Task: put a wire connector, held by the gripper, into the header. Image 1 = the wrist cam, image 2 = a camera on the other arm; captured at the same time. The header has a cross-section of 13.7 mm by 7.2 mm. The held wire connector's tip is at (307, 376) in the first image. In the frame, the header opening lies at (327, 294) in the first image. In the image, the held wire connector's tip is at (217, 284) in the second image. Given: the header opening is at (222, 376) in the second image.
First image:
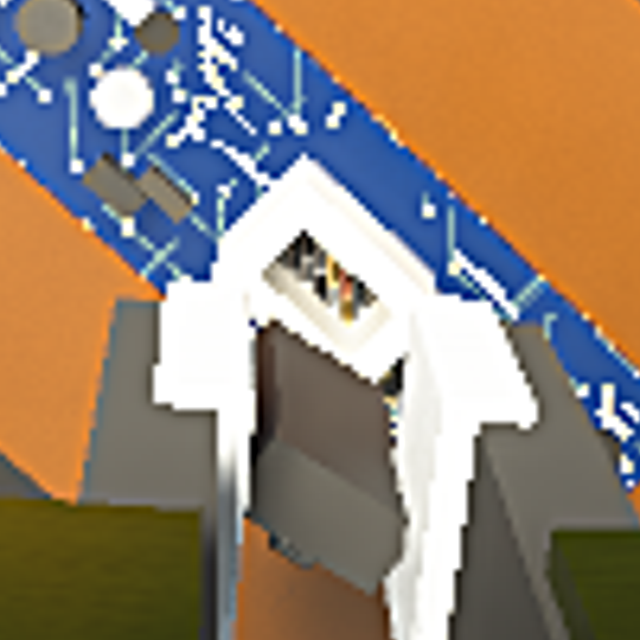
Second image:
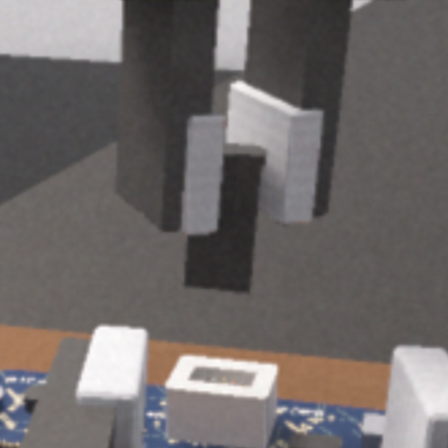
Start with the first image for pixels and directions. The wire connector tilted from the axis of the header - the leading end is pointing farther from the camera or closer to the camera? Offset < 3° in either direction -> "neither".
neither
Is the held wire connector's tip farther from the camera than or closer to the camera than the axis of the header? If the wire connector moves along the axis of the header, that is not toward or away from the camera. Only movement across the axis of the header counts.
Farther
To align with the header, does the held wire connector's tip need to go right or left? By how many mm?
Right, 1.8 mm
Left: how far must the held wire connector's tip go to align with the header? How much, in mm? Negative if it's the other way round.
-1.8
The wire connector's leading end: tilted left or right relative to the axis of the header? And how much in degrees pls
Left, 4°
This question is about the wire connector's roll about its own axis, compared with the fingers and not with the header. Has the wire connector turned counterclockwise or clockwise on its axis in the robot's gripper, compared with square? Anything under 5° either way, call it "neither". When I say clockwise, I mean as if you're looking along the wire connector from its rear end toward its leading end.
Clockwise
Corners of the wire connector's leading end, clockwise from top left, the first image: (271, 312), (383, 386), (342, 438), (230, 366)
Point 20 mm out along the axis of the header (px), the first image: (326, 359)
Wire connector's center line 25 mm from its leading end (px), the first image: (322, 498)
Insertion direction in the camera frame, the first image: [0.08, -0.24, 0.97]
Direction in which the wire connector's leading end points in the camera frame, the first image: [0.02, -0.27, 0.96]
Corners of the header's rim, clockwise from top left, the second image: (194, 365), (258, 371), (251, 387), (186, 380)
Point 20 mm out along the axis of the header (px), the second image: (222, 288)
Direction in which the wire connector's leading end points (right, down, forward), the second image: [-0.06, 0.93, 0.37]
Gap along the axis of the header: 21.6 mm
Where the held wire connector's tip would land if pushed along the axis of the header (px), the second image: (217, 380)
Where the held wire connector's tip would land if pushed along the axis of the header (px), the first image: (310, 304)
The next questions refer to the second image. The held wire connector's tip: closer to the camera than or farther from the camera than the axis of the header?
Closer
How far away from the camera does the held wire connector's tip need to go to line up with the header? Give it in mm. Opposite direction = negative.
1.9
